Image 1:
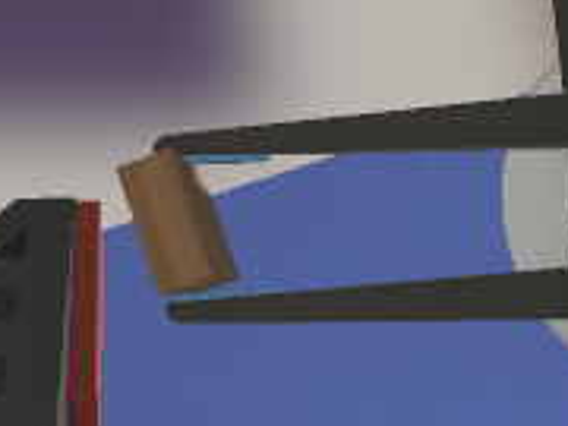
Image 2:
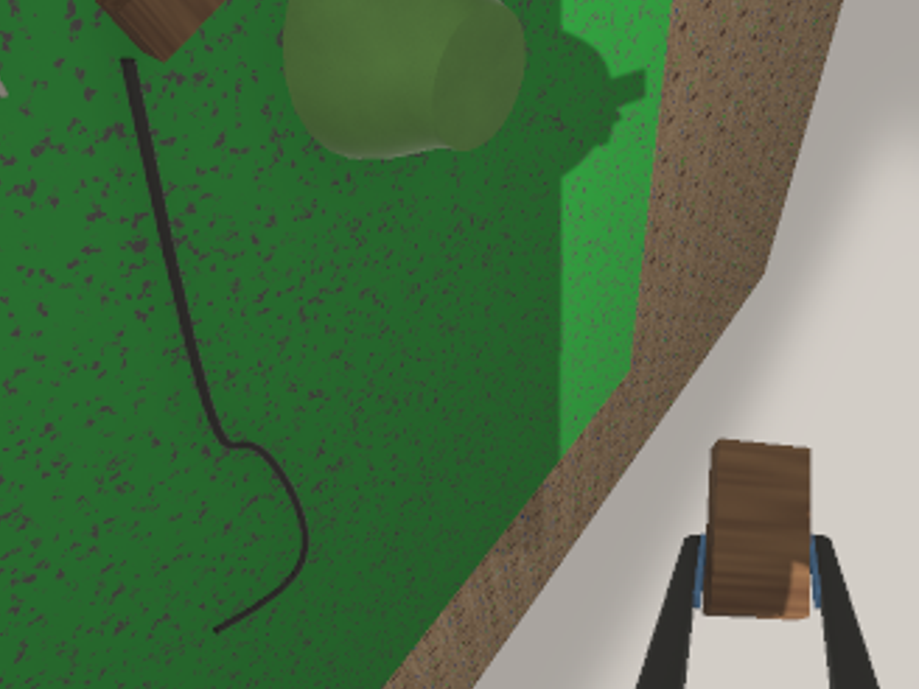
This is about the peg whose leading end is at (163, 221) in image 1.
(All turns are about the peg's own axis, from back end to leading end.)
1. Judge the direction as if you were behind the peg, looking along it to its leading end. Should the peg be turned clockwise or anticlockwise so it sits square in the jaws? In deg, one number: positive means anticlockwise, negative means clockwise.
15
